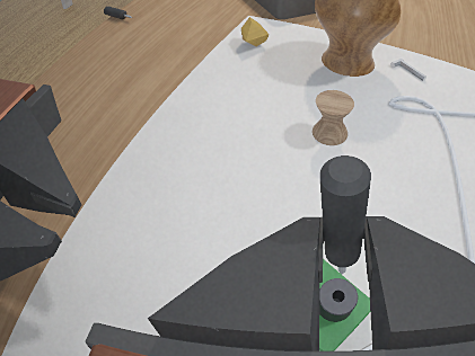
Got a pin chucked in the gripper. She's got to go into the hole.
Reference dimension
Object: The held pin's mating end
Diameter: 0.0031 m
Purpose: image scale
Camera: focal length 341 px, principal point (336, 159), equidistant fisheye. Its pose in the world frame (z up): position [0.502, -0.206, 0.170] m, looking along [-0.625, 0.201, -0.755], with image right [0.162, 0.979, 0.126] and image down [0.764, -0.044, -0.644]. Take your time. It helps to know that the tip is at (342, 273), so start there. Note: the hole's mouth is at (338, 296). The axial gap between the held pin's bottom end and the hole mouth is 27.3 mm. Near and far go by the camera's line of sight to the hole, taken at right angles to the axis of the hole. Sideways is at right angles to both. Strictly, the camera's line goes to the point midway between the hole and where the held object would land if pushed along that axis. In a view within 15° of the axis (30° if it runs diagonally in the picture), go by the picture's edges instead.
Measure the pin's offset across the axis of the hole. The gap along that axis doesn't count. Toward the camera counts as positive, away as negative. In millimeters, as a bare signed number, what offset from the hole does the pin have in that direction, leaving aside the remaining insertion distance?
0.9
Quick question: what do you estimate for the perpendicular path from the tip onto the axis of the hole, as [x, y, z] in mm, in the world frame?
[0.4, 2.3, 0.0]
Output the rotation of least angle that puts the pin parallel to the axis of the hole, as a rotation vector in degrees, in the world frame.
[-7, 1, 0]
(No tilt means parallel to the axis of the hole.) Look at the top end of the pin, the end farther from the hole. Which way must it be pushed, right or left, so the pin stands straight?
Right
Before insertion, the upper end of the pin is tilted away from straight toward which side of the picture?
Left
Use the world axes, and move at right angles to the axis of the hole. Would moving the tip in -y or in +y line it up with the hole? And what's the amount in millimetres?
+y, 2.3 mm
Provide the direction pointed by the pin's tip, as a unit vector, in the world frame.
[0.02, 0.13, -0.99]
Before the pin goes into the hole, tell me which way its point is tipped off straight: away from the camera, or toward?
Away
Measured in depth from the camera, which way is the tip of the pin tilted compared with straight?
Away from the camera
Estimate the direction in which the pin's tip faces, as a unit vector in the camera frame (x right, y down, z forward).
[0.00, 0.65, 0.76]
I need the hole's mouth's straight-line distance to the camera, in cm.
15.2 cm
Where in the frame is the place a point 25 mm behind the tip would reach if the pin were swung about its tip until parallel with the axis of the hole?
(353, 244)
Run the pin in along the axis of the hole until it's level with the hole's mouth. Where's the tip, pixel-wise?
(333, 296)
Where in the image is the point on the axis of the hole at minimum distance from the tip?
(348, 274)
